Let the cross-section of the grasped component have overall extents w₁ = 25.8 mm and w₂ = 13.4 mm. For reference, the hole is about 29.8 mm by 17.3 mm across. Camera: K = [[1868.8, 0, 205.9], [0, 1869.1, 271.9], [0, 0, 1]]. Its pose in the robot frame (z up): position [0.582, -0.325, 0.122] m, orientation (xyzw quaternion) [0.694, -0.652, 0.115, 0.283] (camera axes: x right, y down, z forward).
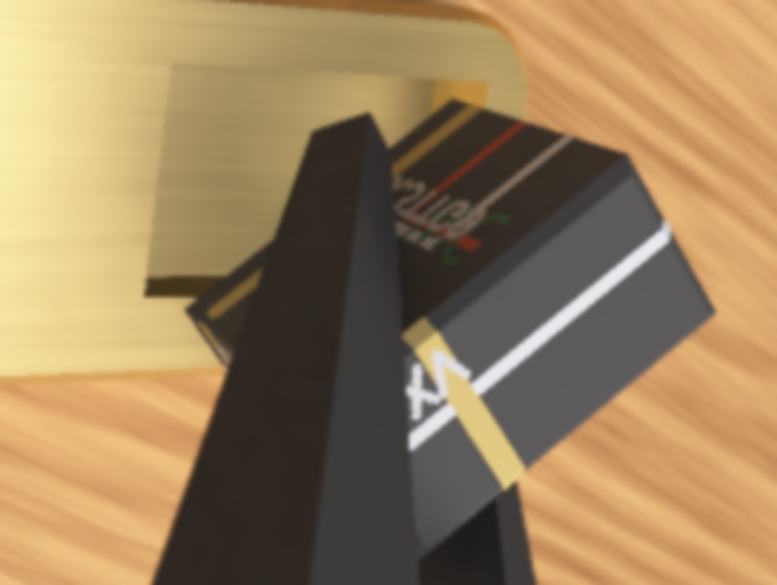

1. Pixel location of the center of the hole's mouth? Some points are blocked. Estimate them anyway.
(323, 185)
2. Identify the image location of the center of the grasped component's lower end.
(359, 268)
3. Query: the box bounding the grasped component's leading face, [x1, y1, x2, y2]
[194, 112, 514, 422]
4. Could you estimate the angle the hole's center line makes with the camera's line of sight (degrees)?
38°
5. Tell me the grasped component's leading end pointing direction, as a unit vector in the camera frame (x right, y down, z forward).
[-0.34, -0.23, 0.91]
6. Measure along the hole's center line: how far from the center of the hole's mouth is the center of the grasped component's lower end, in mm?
3.8 mm
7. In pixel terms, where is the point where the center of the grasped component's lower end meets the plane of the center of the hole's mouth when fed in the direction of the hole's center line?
(329, 256)
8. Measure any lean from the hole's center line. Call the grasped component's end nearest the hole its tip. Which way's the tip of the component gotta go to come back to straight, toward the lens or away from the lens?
Toward
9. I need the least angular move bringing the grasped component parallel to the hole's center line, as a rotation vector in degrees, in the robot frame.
[12, -1, 0]
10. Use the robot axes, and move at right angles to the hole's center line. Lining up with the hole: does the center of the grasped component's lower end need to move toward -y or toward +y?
+y
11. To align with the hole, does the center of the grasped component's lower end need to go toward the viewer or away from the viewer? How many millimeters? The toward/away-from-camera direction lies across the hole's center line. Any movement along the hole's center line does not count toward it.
toward, 3.0 mm
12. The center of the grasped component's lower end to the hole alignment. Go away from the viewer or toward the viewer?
toward
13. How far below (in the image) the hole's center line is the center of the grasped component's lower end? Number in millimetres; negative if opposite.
4.9
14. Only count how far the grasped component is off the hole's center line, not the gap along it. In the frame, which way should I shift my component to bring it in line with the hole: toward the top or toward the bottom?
top
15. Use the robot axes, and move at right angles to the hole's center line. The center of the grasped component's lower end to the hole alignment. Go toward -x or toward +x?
+x
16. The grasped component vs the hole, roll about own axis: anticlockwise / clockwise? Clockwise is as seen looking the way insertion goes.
anticlockwise
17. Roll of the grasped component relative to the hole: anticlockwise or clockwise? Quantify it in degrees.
anticlockwise, 41°
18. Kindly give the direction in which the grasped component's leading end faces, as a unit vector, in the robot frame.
[-0.01, -0.21, -0.98]
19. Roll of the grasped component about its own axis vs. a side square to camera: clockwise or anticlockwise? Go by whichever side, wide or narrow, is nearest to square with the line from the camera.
clockwise
